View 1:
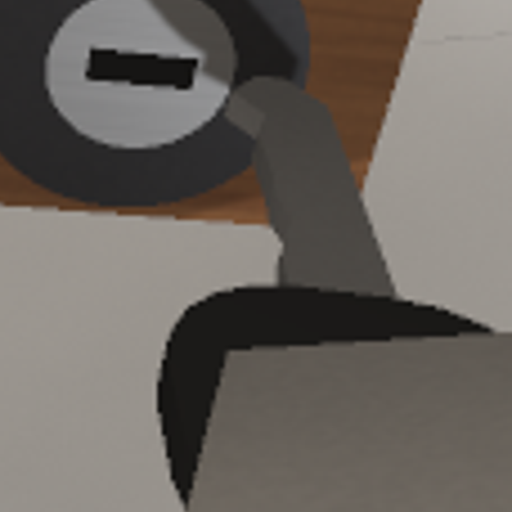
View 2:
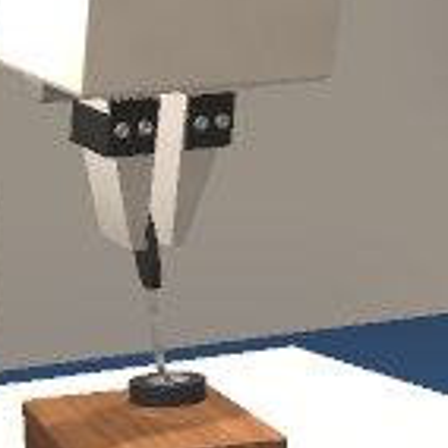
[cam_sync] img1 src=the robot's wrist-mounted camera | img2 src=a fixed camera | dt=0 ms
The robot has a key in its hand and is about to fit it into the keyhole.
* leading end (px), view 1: [269, 90]
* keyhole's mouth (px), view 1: [141, 68]
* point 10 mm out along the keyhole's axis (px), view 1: [163, 154]
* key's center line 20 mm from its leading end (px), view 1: [320, 247]
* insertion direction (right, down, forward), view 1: [-0.23, -0.71, 0.67]
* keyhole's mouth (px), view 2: [167, 379]
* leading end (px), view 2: [161, 372]
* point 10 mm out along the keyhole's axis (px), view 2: [165, 346]
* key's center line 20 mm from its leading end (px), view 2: [153, 309]
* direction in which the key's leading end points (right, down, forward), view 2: [0.12, 0.99, 0.12]
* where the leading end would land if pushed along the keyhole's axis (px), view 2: [161, 373]
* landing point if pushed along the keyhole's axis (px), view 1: [268, 88]
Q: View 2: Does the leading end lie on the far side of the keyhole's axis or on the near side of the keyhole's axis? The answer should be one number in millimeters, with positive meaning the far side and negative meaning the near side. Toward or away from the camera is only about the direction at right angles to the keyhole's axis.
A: +9.0
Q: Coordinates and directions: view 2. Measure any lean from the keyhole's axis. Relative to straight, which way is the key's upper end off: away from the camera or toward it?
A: Its upper end is off toward the camera.
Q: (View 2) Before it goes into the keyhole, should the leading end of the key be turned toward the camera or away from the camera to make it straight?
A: toward
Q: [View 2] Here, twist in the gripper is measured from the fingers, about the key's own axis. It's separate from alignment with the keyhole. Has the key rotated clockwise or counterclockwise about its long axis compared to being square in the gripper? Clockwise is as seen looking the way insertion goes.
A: clockwise
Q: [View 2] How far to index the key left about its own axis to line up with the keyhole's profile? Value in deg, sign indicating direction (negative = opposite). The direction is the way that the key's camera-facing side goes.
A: -2.2
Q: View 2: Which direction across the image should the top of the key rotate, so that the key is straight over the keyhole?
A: Right
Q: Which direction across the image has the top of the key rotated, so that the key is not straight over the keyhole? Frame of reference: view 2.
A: Left
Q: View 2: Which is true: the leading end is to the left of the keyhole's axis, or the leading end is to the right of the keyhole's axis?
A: left
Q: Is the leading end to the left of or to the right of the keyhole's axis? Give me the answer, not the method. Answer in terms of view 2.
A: left
